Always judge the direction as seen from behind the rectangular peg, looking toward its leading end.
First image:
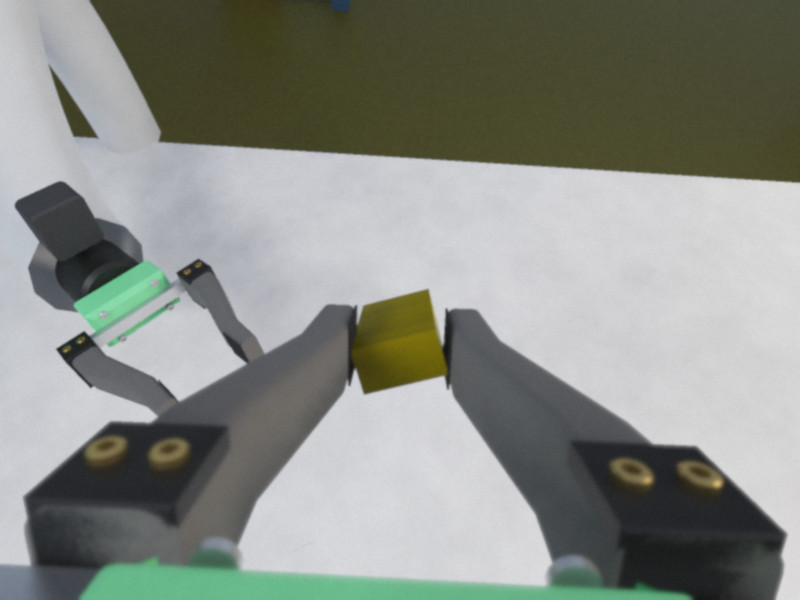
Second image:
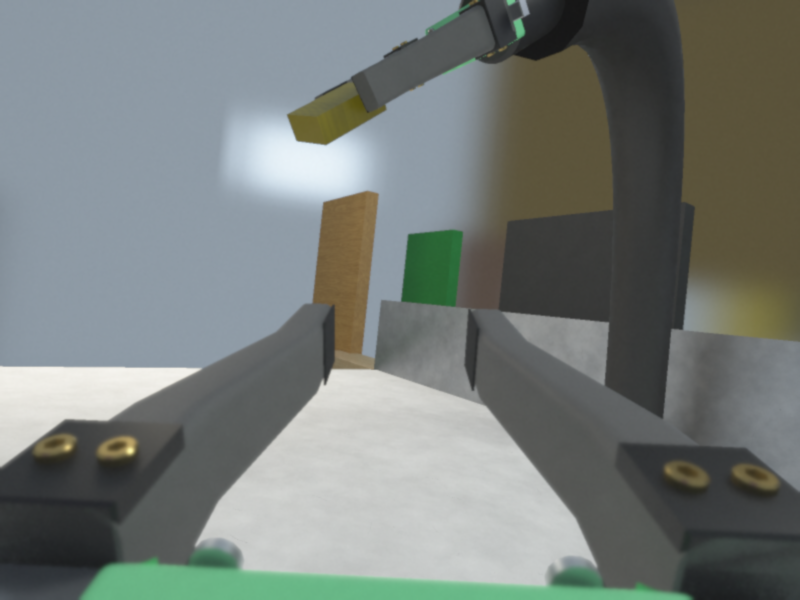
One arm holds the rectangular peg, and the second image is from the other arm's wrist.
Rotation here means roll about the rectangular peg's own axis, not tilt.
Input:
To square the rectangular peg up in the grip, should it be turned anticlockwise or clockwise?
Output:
Clockwise
